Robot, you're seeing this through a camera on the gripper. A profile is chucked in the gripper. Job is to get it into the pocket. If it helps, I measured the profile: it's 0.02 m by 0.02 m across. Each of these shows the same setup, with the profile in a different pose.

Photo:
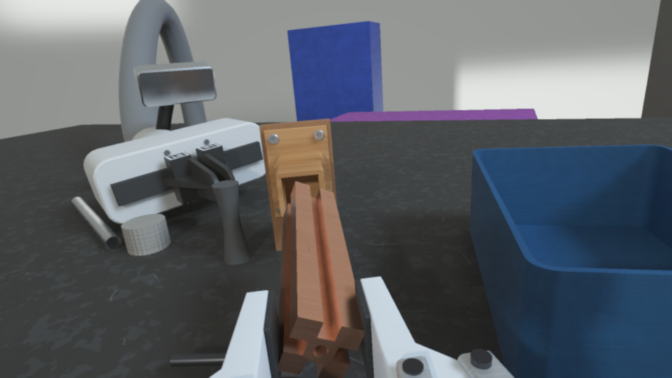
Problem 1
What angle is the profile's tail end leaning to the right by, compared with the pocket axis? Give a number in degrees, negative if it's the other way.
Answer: 0

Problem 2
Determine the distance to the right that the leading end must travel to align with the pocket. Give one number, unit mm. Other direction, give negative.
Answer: -3.2

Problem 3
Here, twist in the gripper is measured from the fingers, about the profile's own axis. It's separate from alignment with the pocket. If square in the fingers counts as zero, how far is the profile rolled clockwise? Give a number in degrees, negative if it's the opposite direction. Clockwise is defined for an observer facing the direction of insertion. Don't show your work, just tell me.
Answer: +24

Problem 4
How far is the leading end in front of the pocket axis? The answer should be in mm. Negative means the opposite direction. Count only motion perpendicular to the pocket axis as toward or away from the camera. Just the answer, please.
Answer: +2.0

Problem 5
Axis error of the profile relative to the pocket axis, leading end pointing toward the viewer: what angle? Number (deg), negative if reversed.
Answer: +6

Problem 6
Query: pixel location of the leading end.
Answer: [308, 204]

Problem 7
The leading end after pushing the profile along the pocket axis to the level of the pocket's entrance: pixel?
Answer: [307, 190]

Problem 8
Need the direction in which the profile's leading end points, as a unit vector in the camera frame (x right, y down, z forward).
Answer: [-0.12, -0.40, 0.91]

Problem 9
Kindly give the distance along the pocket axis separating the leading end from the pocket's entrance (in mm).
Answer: 23.9

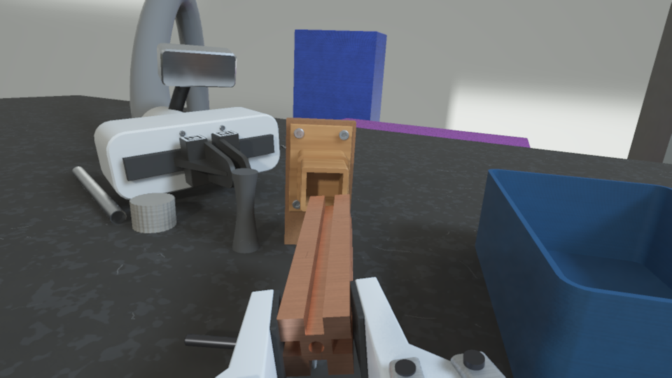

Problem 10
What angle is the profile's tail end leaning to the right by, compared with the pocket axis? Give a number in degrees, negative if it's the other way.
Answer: -7

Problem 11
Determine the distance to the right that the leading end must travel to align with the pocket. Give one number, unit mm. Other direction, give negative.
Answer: -1.0

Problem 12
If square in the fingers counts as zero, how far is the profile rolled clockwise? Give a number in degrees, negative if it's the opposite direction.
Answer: 0

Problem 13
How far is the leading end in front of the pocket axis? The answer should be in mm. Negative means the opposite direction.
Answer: -4.9

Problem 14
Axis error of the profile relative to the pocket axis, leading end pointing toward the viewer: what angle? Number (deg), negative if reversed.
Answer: 0

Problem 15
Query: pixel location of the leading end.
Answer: [331, 213]

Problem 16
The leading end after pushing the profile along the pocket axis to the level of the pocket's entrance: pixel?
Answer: [327, 197]

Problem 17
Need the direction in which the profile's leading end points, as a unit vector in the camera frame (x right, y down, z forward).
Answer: [0.02, -0.33, 0.94]

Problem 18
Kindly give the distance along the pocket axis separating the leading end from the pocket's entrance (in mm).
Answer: 25.3

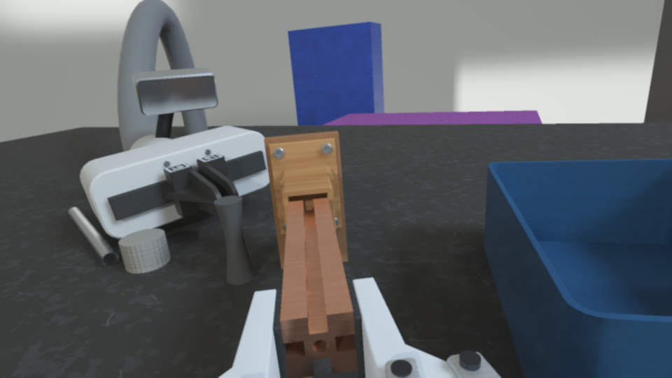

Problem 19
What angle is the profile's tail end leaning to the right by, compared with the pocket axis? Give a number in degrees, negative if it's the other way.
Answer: 0

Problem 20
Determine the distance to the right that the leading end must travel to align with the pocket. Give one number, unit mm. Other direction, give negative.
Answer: 0.0

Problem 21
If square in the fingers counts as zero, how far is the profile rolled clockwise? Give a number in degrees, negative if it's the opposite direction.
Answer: 0

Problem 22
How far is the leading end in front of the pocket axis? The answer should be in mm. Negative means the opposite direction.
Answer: 0.0

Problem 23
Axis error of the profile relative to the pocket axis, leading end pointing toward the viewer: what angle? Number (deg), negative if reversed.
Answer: 0

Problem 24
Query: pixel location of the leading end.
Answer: [310, 218]

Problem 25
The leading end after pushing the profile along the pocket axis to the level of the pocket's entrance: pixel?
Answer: [309, 212]

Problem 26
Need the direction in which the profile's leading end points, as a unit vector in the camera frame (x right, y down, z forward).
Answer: [-0.11, -0.31, 0.95]

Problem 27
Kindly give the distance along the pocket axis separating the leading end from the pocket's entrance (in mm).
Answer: 7.4

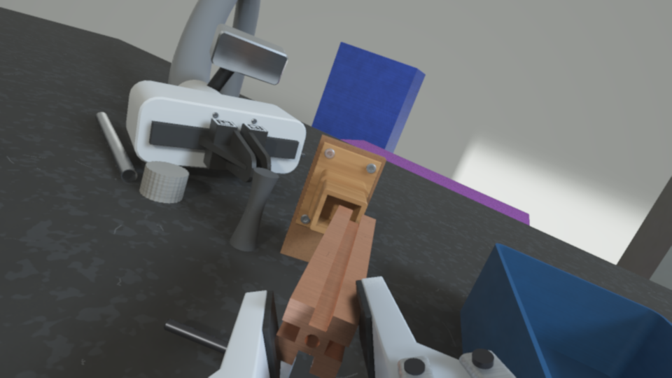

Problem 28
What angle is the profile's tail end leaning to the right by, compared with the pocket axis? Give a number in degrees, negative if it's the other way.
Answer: -9

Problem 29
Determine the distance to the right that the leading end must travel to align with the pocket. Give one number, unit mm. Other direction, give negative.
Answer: -6.1

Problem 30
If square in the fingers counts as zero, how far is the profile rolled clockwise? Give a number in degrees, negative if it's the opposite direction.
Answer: +25

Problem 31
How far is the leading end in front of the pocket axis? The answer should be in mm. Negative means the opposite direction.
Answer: +0.7

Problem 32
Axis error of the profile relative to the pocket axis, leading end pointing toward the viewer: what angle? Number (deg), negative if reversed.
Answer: -4

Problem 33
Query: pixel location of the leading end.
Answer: [350, 229]

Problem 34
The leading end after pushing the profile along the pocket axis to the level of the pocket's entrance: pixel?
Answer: [348, 214]

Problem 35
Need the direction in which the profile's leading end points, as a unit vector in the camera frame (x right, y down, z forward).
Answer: [0.13, -0.23, 0.96]

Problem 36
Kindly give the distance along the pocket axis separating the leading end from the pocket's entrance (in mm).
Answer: 22.5

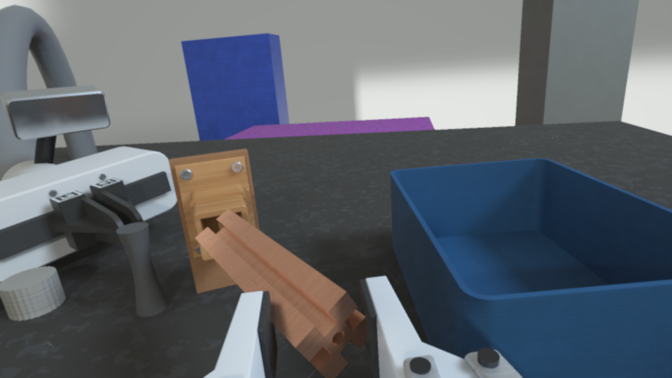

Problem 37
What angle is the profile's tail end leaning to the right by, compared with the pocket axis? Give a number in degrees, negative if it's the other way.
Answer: +15

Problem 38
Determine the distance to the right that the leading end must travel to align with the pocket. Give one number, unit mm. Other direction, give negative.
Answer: +0.1

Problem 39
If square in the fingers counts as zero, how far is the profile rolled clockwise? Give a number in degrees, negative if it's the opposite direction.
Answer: -29

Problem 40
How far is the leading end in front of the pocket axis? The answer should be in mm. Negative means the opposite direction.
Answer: +5.2

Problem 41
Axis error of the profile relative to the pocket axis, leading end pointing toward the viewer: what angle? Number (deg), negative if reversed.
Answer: 0

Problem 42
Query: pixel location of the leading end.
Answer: [225, 237]

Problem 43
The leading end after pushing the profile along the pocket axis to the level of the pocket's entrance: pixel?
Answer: [222, 224]

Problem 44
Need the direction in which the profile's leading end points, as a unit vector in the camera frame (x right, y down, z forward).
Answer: [-0.57, -0.21, 0.79]

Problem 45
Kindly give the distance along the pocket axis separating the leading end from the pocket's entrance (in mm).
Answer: 17.9
